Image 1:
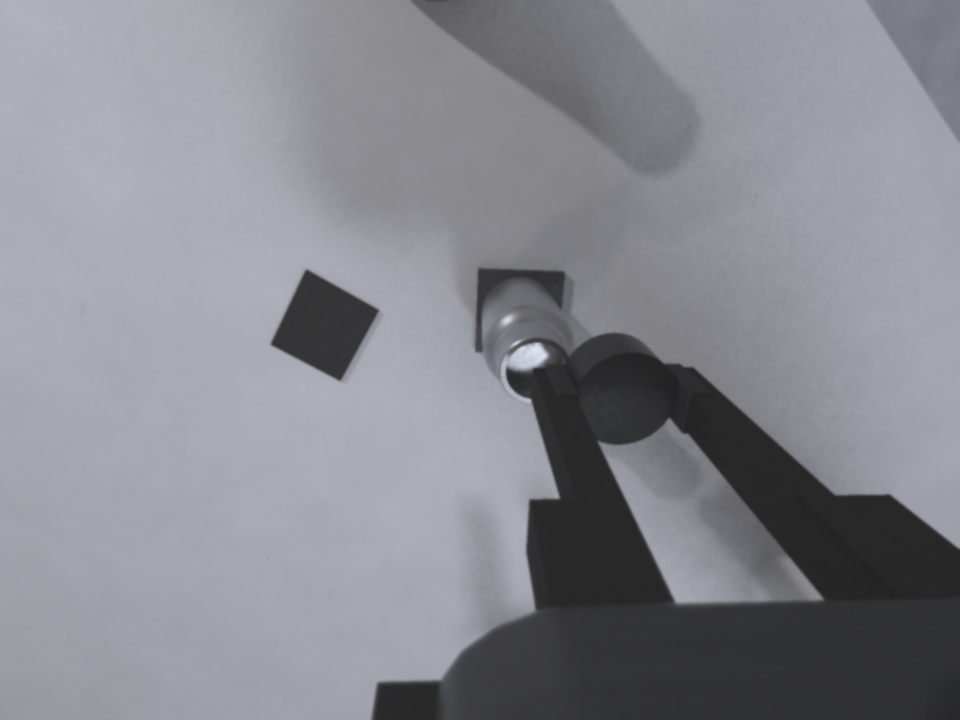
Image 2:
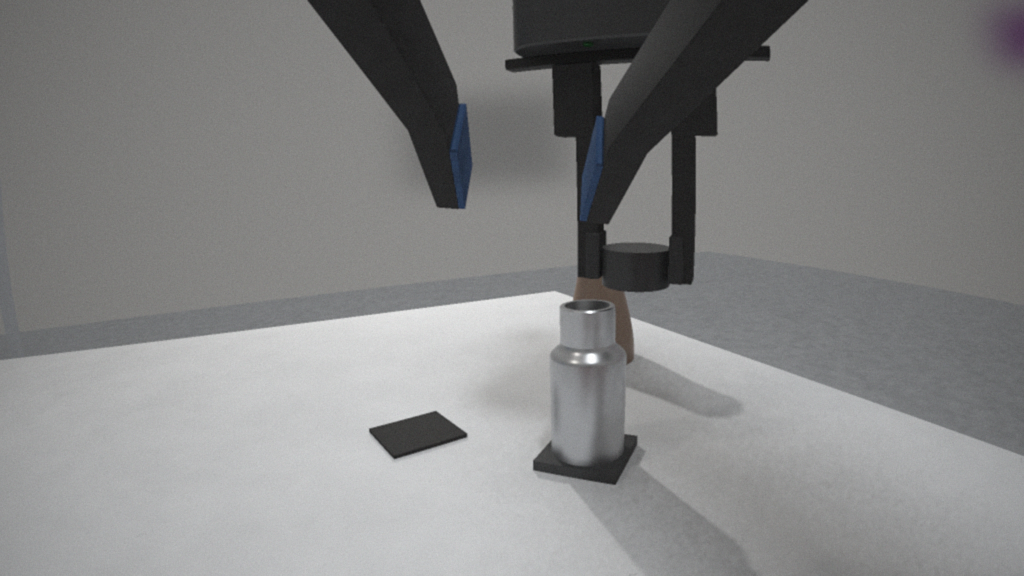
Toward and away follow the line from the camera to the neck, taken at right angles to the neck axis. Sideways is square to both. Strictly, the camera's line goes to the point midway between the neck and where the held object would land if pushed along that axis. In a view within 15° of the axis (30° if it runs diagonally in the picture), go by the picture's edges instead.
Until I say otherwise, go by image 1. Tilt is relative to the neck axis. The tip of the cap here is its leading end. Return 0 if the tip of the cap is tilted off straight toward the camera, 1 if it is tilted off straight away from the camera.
0
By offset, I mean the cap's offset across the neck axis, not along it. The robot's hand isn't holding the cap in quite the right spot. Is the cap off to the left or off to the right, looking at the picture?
It's off to the right.
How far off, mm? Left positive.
-24.1 mm
